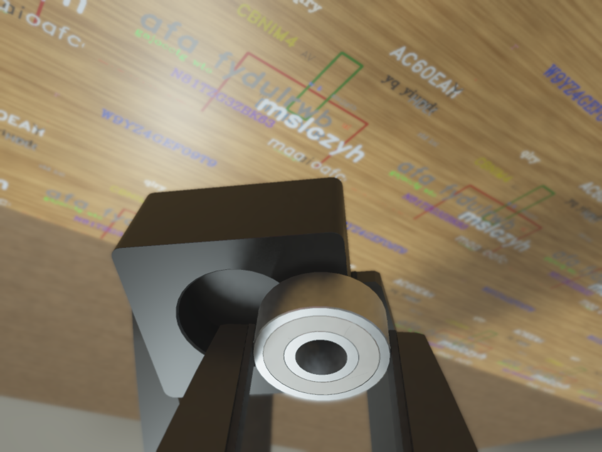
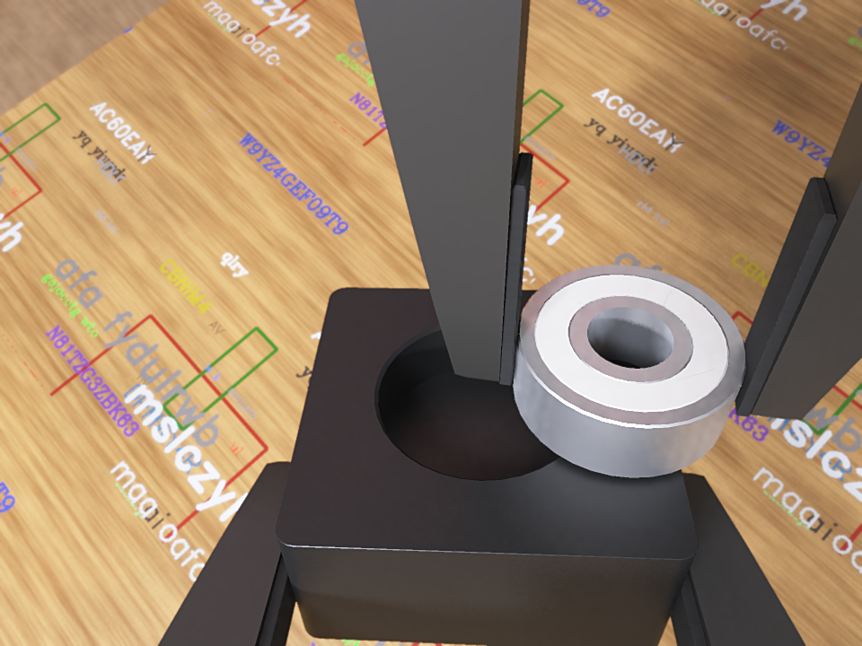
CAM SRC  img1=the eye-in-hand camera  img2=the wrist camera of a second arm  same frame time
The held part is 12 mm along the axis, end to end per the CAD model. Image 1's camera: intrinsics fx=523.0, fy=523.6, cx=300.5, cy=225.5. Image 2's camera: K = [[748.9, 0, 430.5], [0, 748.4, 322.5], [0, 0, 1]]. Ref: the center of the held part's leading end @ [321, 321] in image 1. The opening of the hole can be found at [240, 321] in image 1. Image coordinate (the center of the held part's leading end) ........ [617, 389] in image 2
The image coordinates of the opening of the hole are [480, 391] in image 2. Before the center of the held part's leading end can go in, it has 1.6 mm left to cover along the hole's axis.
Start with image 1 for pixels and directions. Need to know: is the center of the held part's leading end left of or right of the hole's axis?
right
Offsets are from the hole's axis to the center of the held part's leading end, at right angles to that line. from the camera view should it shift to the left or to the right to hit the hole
to the left
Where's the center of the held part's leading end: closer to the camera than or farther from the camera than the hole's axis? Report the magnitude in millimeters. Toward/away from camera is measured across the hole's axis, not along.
closer, 5.1 mm
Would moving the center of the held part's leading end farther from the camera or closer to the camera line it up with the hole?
farther
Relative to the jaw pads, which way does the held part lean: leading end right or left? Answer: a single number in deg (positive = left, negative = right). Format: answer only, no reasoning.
0
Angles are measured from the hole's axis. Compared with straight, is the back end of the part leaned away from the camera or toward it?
Away from the camera
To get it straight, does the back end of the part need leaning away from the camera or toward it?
Toward the camera
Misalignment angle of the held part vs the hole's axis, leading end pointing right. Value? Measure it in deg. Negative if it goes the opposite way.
-1
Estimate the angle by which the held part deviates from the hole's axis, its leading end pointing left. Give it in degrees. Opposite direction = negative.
+1
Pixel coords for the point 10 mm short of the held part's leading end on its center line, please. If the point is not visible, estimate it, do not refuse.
[321, 351]
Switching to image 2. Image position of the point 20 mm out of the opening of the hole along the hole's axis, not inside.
[483, 298]
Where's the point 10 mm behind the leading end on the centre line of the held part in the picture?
[627, 345]
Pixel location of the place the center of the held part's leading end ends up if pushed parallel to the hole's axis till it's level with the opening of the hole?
[616, 395]
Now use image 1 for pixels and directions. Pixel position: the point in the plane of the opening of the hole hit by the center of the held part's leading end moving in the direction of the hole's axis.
[322, 317]
